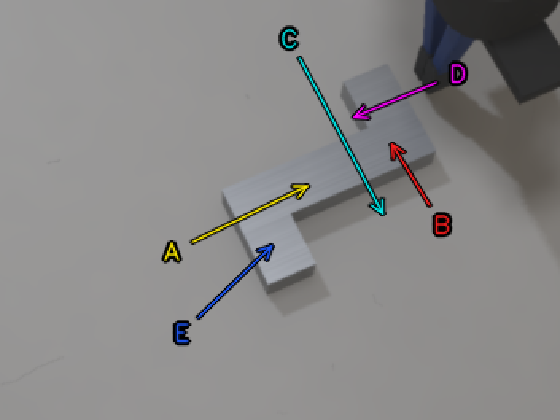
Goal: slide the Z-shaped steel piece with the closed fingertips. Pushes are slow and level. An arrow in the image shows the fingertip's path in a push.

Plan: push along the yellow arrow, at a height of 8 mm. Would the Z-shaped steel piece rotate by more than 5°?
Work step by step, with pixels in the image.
The push goes from (192, 242) to (307, 186).
In the image, it goes mostly right.
The center of mass is at (328, 176).
The push's line passes through the center of mass.
Pushing right, through the center of mass, slides it with almost no turn.
Answer: No.
